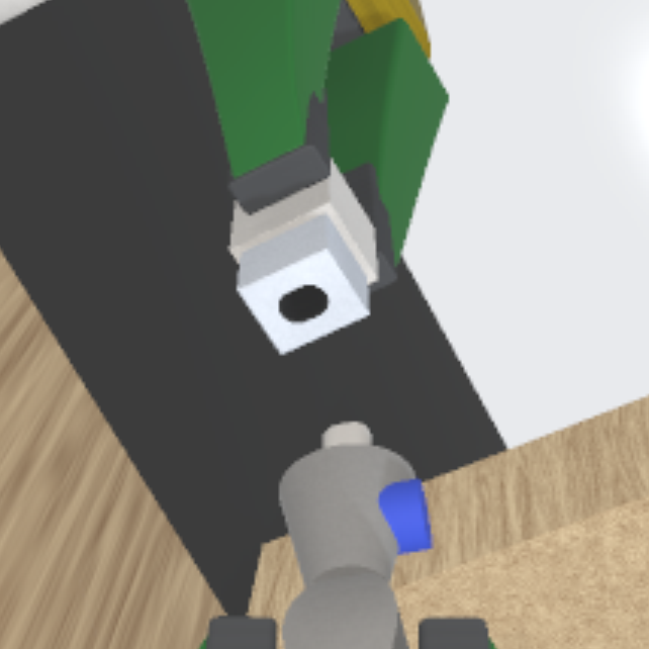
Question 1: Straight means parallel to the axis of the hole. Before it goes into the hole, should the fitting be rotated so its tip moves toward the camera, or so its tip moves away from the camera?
It should be rotated so its tip moves toward the camera.

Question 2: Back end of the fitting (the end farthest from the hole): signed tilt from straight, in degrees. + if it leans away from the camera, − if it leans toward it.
-2°

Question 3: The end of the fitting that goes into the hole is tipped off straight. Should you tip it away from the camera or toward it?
toward

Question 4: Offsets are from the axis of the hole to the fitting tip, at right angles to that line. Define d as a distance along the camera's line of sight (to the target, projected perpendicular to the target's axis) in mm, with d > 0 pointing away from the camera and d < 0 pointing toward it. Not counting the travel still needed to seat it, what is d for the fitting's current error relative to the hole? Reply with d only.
3.3

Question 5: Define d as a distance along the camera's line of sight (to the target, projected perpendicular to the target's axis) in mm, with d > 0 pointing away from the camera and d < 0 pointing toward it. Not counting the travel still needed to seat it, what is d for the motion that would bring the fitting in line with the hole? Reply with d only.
-3.3

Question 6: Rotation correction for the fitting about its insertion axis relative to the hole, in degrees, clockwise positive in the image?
-16

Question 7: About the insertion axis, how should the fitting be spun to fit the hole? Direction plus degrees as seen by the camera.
CCW 16°

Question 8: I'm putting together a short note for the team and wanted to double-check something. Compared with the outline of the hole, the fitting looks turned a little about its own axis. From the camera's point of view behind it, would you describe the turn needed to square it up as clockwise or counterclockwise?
Counterclockwise

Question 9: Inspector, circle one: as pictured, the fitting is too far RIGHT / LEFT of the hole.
Right
